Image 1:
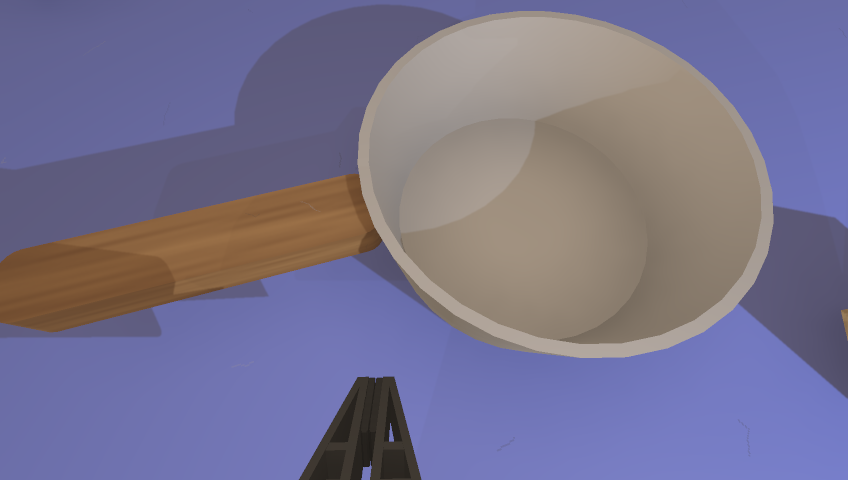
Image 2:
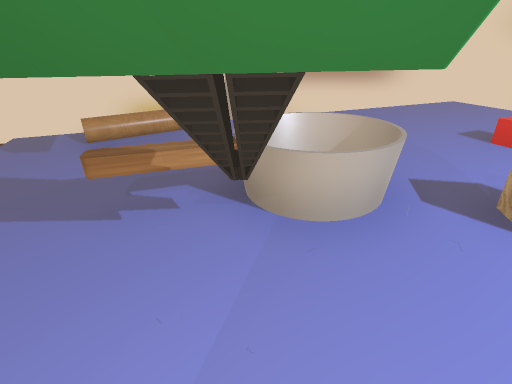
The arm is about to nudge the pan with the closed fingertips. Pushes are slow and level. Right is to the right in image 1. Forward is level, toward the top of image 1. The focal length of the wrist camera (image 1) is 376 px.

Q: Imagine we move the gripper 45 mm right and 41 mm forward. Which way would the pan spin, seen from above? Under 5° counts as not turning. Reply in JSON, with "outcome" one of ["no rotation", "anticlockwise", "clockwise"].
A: {"outcome": "anticlockwise"}

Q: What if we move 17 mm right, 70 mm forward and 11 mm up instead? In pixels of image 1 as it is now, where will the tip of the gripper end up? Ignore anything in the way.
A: [439, 149]

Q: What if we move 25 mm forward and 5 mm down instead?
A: [382, 304]
